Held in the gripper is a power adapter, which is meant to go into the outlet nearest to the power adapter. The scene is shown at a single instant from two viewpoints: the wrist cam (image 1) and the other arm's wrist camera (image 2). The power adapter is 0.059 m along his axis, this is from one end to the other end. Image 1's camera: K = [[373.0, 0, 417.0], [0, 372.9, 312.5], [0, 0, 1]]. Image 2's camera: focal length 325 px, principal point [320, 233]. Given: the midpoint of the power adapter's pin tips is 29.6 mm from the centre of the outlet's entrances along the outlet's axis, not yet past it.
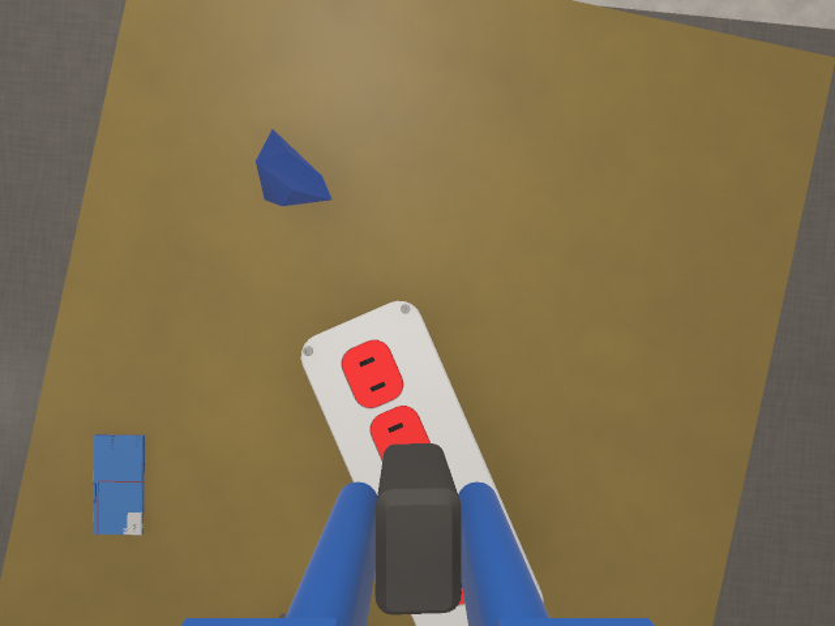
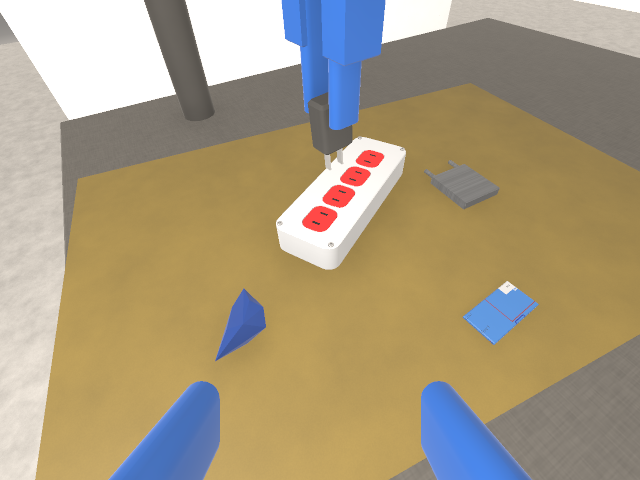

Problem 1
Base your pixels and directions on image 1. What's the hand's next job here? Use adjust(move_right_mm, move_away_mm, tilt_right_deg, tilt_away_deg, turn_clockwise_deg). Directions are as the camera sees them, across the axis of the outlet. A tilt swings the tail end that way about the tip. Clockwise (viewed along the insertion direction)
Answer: adjust(-5.4, 1.2, -2, 3, -24)
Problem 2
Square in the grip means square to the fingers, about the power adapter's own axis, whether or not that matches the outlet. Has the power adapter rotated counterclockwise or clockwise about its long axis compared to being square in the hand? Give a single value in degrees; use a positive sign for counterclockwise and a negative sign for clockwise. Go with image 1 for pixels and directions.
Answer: 0
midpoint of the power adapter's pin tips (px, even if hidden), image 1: [412, 464]
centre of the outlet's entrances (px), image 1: [401, 440]
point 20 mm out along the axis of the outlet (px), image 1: [398, 456]
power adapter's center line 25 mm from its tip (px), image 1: [414, 492]
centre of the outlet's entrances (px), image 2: [338, 195]
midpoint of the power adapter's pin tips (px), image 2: [334, 165]
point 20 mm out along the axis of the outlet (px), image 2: [339, 177]
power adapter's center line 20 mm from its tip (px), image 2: [332, 145]
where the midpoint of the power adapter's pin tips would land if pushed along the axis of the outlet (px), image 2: [334, 193]
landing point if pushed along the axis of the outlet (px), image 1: [412, 438]
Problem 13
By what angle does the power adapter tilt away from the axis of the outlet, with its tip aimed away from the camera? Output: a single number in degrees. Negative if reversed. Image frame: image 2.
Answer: 0
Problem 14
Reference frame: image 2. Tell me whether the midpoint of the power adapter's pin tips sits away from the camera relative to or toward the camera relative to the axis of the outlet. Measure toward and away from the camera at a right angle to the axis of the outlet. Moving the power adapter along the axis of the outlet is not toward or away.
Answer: away
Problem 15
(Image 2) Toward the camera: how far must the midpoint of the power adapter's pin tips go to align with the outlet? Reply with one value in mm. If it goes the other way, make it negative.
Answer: 4
